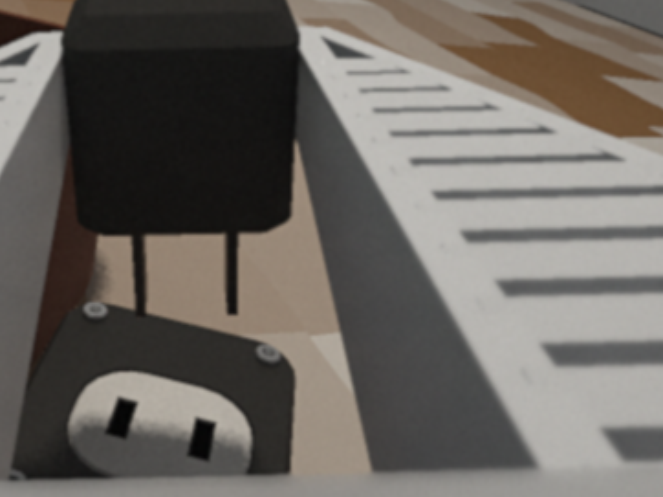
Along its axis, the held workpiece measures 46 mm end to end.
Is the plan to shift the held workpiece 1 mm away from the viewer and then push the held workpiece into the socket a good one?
No. Tilt the held workpiece's upper end 9 deg to the right and 7 deg away from the viewer, pivoting on its bottom. Roll it 11 deg clockwise, as seen from its upper end. Then make that move, and push it straight in.
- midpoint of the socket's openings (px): (161, 427)
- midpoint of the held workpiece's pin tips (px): (186, 303)
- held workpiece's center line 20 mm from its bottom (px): (183, 183)
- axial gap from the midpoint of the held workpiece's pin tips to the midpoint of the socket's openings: 23 mm
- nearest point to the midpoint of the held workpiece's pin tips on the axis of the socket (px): (185, 299)
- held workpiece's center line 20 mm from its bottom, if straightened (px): (209, 177)
